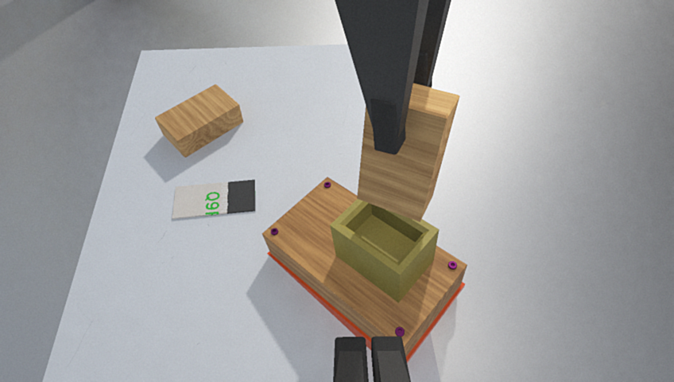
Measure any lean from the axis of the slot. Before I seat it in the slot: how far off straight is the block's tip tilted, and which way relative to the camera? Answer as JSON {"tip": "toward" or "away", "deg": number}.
{"tip": "toward", "deg": 9}
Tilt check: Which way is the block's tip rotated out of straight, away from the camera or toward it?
The tip is rotated 9° toward the camera.
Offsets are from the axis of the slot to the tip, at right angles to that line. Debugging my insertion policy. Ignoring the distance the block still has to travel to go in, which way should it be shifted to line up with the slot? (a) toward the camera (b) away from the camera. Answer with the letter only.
a
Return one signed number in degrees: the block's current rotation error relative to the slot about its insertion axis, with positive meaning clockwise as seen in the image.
-15
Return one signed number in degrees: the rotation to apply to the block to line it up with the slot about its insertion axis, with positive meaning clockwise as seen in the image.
15
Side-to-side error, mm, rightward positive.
5.3 mm
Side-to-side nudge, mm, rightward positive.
-5.3 mm
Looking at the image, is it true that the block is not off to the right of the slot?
No
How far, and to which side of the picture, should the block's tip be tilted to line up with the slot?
7° to the right
